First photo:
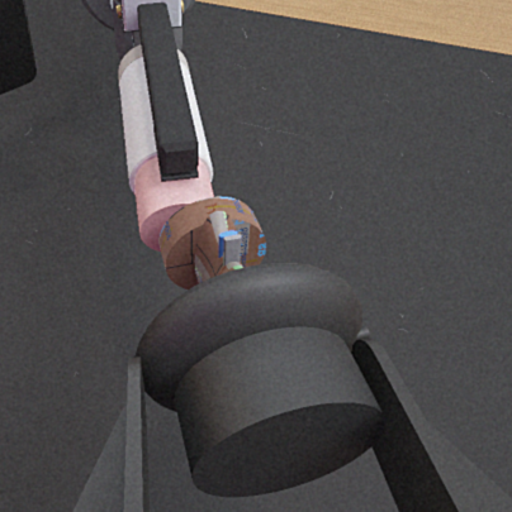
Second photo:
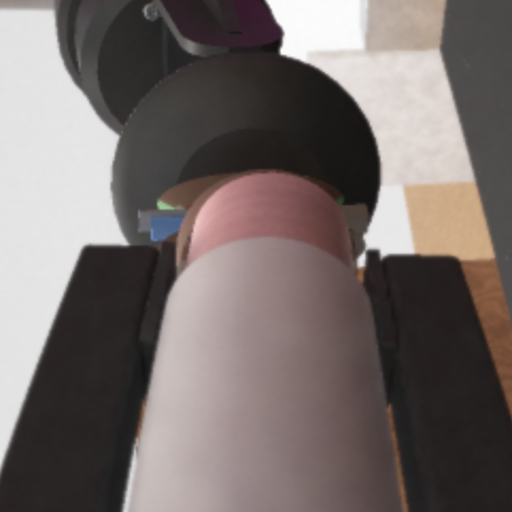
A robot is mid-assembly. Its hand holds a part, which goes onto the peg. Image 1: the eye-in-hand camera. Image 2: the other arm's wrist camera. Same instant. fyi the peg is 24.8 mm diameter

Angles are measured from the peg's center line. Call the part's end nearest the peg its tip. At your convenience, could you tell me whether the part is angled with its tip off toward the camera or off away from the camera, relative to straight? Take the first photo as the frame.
Away
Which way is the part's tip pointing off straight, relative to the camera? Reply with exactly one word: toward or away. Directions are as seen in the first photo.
away
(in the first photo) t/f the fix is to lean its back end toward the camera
false
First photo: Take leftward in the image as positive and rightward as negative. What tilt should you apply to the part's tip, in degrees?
-6.0°
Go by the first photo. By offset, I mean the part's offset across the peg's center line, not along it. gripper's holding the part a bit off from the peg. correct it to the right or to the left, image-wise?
to the left
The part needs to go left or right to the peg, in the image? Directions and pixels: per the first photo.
Left
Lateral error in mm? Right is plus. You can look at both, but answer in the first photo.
8.1 mm
